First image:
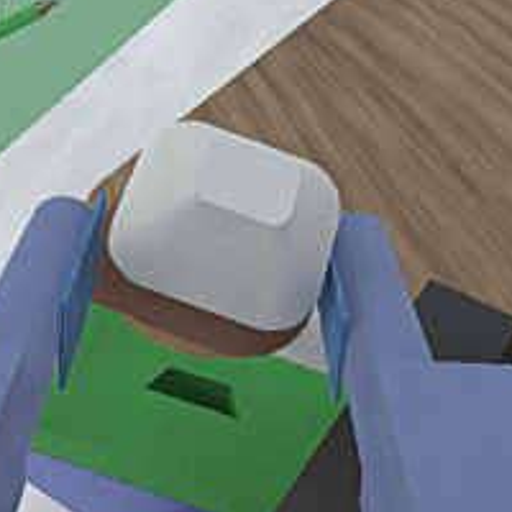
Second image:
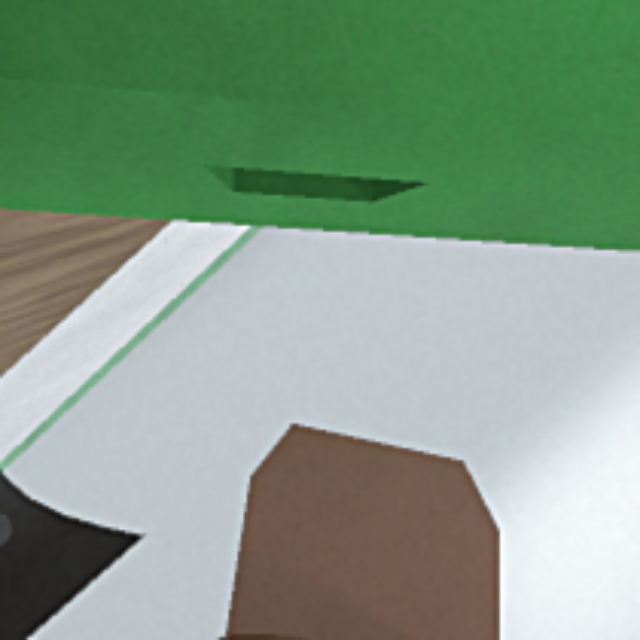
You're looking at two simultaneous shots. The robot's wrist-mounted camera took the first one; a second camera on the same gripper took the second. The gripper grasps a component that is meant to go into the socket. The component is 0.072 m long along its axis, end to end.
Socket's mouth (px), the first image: (195, 389)
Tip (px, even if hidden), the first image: (174, 333)
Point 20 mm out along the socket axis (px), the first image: (197, 349)
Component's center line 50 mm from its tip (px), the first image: (218, 241)
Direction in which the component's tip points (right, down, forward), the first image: [-0.20, 0.55, 0.81]
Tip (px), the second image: (372, 448)
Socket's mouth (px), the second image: (311, 186)
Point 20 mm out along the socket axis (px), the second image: (314, 424)
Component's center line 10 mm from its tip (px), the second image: (360, 589)
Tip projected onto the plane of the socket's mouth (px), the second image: (361, 193)
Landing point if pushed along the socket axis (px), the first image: (174, 377)

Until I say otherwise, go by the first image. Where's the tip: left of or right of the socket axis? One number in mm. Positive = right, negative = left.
-4.5

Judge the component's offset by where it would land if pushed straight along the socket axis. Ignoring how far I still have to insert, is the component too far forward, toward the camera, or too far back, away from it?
It's too far back.

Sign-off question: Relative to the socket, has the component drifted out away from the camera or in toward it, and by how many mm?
Out away from the camera, 2.5 mm

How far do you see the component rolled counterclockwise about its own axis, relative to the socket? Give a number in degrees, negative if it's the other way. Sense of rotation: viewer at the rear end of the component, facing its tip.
+1

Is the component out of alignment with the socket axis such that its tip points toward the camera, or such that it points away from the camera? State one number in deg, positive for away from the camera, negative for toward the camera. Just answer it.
+9

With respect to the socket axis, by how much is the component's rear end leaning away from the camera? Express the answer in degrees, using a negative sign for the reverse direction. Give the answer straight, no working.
-9

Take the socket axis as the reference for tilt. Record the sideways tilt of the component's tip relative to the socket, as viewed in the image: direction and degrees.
Left, 8°

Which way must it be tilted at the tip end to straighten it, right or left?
right

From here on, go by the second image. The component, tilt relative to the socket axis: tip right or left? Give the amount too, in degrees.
Right, 8°

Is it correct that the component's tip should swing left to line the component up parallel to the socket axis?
Yes

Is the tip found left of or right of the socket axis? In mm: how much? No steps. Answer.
Right, 4.6 mm
